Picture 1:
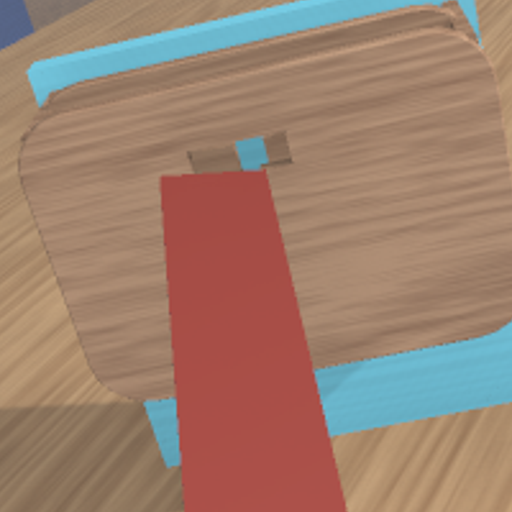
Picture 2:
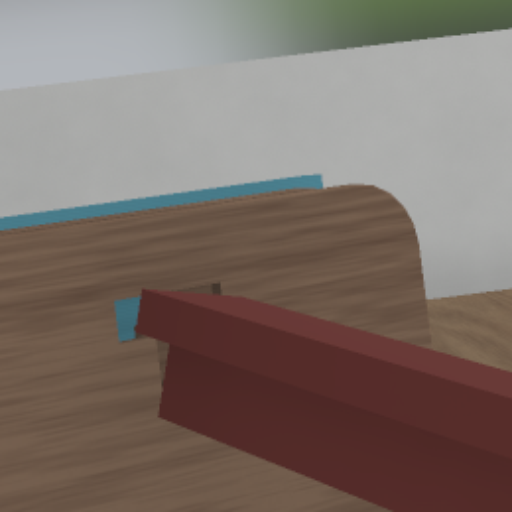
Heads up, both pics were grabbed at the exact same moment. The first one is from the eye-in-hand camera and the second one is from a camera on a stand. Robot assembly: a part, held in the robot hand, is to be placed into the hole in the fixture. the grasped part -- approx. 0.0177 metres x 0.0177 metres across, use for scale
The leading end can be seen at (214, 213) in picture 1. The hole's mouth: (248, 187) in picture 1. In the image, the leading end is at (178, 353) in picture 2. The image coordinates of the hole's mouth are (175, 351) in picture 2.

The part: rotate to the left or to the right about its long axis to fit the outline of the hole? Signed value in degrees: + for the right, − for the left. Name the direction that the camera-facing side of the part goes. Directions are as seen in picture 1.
-13
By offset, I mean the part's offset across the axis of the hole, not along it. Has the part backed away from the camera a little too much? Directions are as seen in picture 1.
Yes
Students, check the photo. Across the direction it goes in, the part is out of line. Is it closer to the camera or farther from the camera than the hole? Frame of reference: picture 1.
Farther
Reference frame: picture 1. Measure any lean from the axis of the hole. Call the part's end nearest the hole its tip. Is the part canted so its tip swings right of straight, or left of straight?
Left
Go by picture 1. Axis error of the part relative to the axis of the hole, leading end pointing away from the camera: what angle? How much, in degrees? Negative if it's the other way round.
-7
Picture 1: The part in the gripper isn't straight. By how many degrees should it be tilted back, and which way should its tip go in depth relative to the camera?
7°, tip away from the camera
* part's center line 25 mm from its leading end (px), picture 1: (227, 301)
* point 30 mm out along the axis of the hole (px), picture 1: (240, 262)
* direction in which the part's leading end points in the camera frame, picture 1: [-0.14, -0.55, 0.82]
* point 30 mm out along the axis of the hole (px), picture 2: (277, 361)
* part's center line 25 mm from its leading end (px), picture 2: (287, 390)
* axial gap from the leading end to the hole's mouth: 11.5 mm
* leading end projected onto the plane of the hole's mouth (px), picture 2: (143, 349)
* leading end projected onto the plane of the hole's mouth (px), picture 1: (218, 187)
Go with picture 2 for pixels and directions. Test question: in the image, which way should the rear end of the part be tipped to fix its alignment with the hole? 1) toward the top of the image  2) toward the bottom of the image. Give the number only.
1
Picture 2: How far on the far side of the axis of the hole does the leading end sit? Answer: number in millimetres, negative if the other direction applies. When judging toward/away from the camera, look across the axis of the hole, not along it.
-5.4
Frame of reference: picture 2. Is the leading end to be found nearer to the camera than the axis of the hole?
yes
